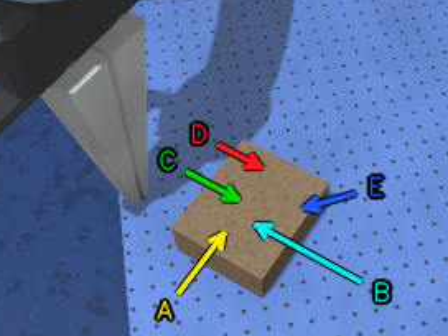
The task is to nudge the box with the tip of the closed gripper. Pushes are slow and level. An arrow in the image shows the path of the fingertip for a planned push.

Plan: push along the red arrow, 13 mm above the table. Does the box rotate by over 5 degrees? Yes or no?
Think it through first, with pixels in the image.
The push goes from (218, 145) to (260, 166).
In the image, it goes mostly right.
The center of mass is at (252, 216).
The push's line passes above the center of mass.
Pushing right, above the center of mass, turns it clockwise.
Answer: Yes
